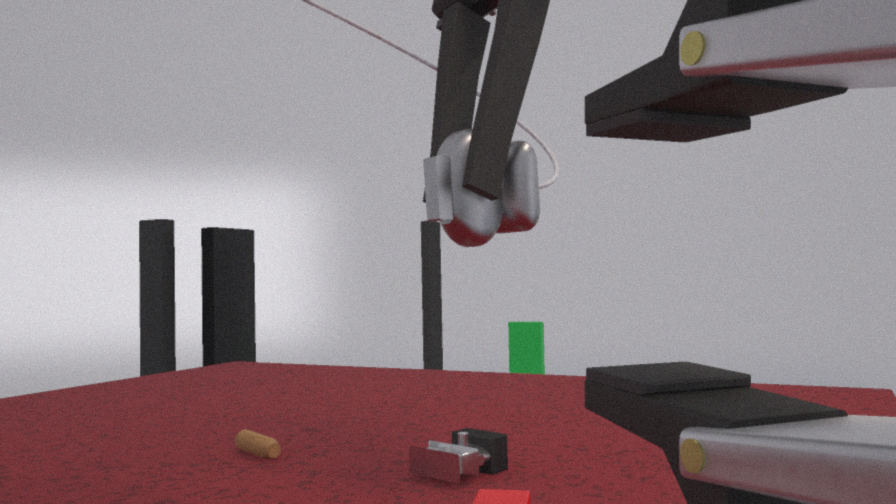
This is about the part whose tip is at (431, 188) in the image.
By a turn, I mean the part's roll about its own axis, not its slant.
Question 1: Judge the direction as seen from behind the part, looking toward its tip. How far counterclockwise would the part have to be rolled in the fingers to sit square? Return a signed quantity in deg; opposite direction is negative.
-8
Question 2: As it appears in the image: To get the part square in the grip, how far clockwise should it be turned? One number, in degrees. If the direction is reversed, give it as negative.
-8
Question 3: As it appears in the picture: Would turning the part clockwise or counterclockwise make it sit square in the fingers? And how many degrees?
Counterclockwise, 8°
